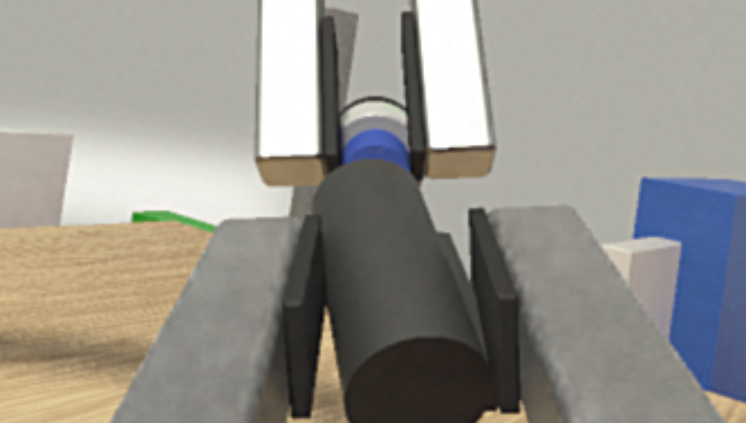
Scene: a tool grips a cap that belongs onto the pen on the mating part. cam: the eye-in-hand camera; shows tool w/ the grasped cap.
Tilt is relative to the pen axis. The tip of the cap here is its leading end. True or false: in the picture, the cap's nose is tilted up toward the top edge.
True

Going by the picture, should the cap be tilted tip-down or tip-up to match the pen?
tip-down

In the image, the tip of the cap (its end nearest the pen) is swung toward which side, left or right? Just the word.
left

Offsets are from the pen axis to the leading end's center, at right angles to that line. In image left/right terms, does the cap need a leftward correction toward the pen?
No
